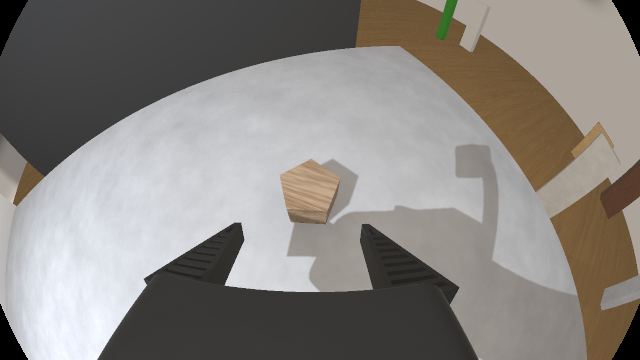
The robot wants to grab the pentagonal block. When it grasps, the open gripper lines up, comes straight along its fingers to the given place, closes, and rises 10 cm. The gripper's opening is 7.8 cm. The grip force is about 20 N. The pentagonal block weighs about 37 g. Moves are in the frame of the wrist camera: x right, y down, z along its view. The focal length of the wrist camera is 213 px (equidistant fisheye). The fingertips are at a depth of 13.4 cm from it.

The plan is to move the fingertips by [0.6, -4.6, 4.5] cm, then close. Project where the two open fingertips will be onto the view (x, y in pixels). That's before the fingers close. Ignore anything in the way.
[266, 166] and [358, 166]

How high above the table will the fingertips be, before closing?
4.3 cm

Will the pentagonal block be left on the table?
Yes.
